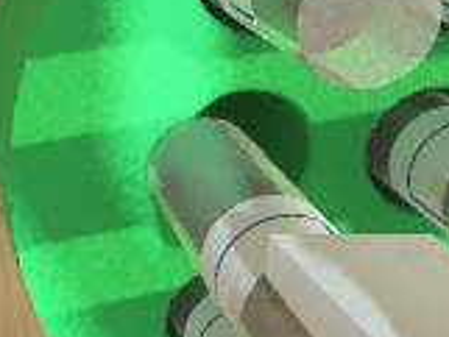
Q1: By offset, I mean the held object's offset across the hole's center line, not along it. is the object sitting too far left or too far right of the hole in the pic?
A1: too far left

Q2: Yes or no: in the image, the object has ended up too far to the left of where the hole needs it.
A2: Yes

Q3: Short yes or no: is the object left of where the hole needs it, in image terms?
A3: Yes

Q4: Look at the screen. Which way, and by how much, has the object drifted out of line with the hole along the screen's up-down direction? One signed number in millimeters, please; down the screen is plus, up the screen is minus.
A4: +1.8 mm

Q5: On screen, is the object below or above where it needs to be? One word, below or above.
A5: below
